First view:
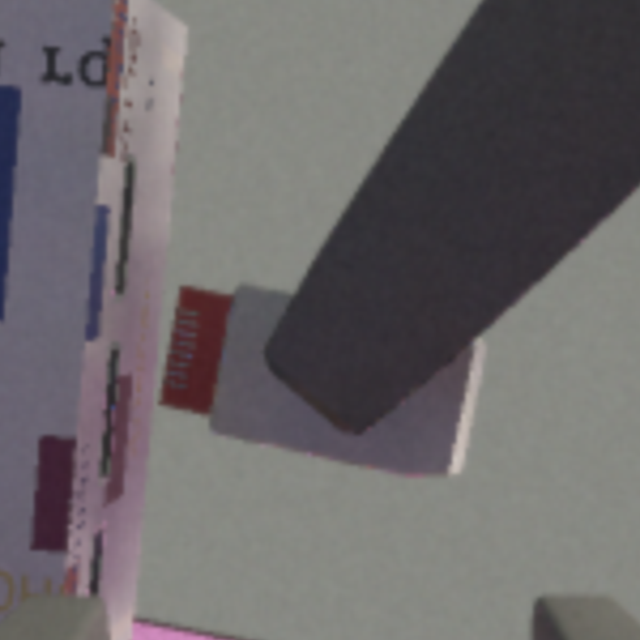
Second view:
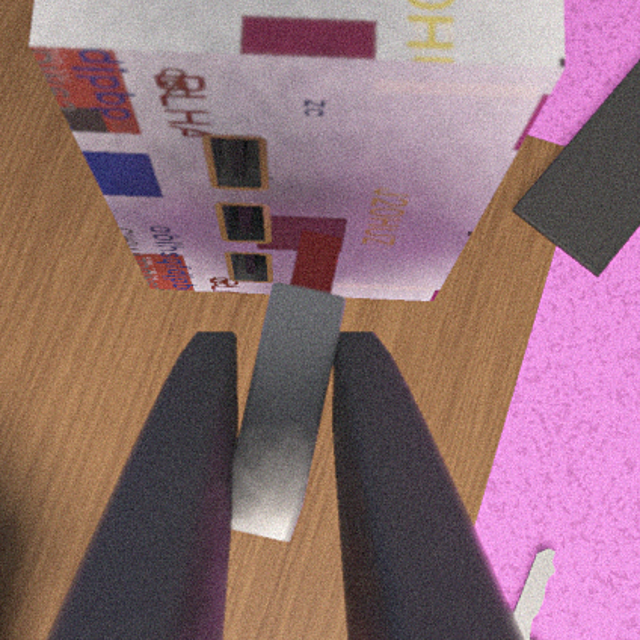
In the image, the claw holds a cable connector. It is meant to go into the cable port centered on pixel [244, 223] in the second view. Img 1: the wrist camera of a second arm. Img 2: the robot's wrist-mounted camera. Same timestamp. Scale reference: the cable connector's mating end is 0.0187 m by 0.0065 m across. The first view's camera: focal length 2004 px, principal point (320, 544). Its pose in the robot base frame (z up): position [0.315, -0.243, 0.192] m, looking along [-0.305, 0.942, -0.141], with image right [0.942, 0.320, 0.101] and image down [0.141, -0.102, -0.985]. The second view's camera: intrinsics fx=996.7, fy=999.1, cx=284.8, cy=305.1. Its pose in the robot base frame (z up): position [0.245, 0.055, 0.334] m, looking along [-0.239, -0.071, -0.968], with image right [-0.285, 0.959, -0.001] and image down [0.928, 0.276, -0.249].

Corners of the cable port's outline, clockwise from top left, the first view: (110, 350), (119, 348), (108, 474), (99, 479)
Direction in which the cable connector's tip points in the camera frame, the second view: [0.21, -0.96, 0.15]
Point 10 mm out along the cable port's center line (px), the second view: (241, 277)
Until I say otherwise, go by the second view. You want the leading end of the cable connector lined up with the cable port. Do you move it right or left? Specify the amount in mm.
13.3 mm left
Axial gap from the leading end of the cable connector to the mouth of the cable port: 6.9 mm
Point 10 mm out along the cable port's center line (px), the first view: (175, 420)
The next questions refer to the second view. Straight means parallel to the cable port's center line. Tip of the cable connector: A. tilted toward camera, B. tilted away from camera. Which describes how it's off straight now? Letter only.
A
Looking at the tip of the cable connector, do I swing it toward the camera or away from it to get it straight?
Away
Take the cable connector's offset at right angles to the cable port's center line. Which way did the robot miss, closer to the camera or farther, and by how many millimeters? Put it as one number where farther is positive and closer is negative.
-10.7 mm
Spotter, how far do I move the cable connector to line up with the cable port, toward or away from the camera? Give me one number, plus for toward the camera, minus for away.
-10.7 mm
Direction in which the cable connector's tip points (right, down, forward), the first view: [-0.95, -0.22, 0.22]
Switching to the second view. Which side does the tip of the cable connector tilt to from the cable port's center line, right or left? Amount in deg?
10 degrees right
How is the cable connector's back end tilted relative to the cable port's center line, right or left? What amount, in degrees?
10 degrees left
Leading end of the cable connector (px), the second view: (320, 246)
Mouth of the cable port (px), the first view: (109, 413)
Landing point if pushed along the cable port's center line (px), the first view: (131, 340)
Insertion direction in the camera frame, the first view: [-0.99, -0.11, 0.07]
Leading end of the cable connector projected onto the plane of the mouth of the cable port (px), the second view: (322, 206)
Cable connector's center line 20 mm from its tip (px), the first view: (297, 371)
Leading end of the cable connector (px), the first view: (175, 345)
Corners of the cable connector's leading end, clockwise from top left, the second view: (302, 228), (342, 237), (337, 261), (301, 254)
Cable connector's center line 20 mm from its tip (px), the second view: (295, 363)
